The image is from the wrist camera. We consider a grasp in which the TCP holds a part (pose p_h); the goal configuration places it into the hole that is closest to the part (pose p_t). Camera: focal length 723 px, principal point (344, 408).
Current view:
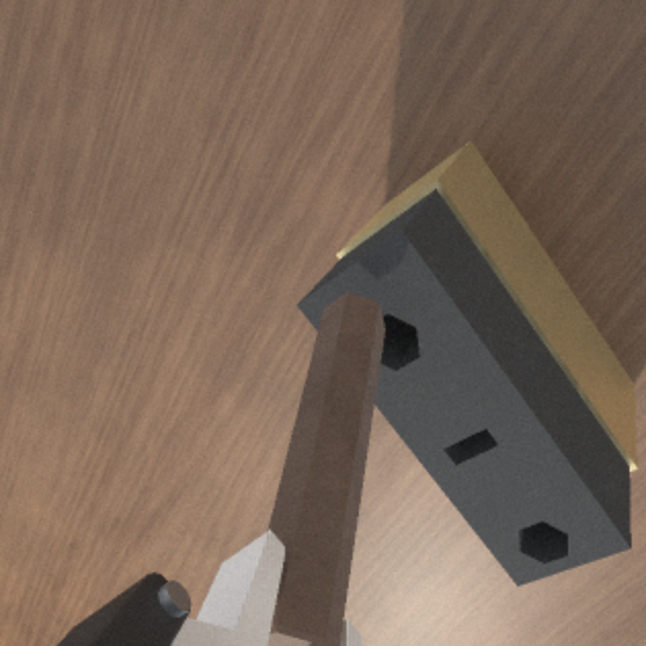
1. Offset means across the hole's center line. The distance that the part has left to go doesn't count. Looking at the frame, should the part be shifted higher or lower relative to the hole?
Lower
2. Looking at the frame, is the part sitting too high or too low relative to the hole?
Too high
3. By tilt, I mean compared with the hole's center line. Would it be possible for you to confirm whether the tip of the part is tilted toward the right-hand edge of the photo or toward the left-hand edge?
It is tilted toward the left-hand edge.
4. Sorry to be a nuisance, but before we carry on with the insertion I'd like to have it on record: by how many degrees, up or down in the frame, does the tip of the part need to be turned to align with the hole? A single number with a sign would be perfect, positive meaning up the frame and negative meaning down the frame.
-12°
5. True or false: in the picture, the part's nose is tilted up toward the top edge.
True
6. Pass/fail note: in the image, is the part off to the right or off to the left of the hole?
Off to the left
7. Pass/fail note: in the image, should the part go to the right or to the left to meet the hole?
To the right
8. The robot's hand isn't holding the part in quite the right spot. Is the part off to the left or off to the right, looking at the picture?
It's off to the left.
